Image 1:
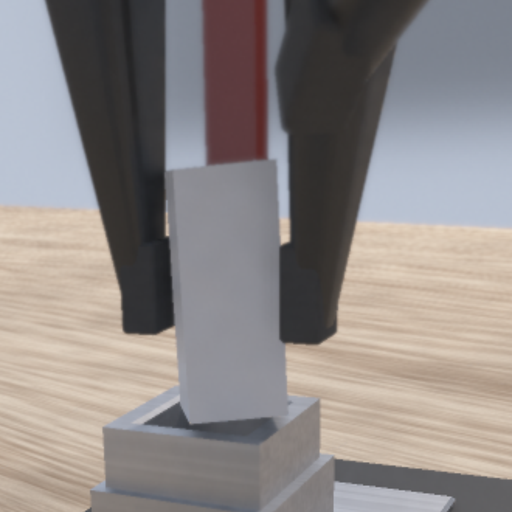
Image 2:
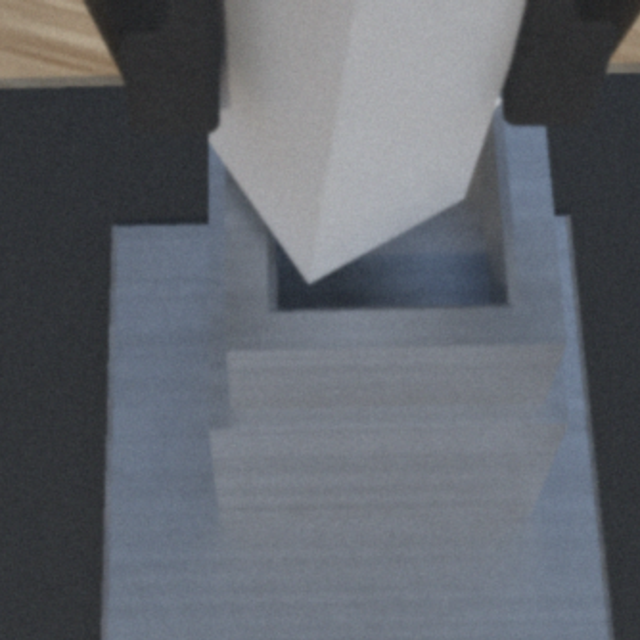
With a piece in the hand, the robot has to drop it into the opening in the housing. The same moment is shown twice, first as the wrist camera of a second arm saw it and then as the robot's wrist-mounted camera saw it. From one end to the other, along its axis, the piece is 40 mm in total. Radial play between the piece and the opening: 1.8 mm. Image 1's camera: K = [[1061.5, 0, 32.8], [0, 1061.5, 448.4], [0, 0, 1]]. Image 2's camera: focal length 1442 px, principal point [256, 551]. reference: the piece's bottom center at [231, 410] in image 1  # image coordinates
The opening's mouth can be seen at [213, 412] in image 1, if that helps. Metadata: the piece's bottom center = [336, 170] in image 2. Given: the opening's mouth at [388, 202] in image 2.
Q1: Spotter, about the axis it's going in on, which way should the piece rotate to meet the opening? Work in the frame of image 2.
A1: Clockwise
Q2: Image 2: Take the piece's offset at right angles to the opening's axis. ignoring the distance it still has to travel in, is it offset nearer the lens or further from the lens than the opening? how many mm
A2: further from the lens, 2 mm
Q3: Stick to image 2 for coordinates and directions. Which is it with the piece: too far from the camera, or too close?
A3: Too far from the camera, 2 mm.
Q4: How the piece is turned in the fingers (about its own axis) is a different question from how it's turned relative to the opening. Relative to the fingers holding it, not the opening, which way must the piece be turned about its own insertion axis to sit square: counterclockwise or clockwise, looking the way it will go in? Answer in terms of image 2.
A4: Clockwise
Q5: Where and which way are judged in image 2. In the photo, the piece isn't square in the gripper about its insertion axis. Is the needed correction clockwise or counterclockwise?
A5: Clockwise
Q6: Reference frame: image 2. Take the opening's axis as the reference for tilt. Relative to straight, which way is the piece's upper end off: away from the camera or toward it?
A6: Its upper end is off toward the camera.
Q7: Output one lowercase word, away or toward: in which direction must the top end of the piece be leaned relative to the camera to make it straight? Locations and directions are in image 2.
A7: away
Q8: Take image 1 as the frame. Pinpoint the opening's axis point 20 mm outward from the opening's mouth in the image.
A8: [210, 298]
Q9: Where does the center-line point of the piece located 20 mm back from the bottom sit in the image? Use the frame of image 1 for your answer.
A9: [225, 291]
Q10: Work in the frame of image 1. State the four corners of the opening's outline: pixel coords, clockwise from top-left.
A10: [137, 422], [186, 393], [287, 402], [244, 434]
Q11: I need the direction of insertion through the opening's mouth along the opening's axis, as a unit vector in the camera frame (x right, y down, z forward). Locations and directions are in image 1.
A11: [0.07, 0.95, 0.31]
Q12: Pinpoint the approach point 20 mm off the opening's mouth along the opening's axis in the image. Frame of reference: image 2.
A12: [405, 45]
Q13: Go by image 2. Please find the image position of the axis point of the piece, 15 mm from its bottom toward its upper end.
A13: [355, 61]
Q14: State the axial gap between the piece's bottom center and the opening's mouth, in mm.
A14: 1
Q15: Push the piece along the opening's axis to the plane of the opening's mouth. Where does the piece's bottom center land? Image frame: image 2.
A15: [335, 180]
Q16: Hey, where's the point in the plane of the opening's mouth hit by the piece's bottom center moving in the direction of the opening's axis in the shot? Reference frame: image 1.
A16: [232, 418]
